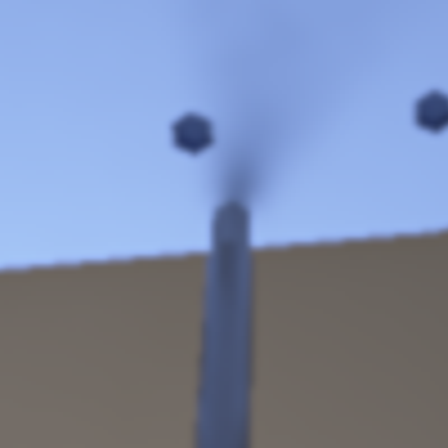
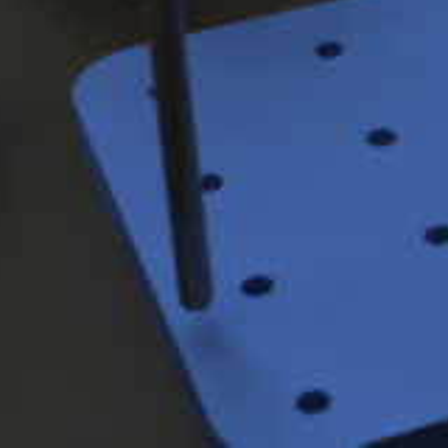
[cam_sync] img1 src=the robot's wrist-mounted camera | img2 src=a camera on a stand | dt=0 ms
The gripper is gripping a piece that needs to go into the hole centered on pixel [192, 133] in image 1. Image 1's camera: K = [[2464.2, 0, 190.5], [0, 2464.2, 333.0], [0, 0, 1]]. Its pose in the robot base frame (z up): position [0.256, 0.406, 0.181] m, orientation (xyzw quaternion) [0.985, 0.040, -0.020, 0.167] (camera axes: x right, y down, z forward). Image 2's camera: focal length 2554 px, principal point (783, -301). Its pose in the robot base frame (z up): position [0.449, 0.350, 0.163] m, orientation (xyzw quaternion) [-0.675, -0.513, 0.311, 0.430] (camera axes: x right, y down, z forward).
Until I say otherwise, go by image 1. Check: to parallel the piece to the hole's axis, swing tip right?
Yes

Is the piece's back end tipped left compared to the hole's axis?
No

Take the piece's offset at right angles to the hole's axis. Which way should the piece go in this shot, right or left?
It should go left.

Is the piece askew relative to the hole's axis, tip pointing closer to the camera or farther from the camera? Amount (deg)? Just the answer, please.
1° closer

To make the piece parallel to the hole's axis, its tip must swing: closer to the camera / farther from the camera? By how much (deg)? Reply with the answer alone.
1° farther

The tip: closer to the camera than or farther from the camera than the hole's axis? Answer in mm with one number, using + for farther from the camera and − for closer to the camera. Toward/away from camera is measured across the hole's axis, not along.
5.5
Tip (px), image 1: (231, 220)
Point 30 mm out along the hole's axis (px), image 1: (167, 255)
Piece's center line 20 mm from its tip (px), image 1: (228, 310)
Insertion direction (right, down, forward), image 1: [0.05, -0.33, 0.94]
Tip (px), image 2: (197, 302)
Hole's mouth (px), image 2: (257, 286)
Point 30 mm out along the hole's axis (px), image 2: (234, 20)
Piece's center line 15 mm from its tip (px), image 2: (182, 173)
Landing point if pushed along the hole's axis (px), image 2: (198, 318)
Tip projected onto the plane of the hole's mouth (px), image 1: (232, 212)

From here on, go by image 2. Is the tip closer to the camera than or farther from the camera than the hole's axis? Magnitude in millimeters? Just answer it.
3.6 mm closer

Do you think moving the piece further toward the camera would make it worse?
Yes

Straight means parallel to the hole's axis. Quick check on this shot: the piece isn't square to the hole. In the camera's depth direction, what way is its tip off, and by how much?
Away from the camera, 2°

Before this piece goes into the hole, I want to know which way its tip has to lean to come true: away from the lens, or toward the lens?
Toward the lens
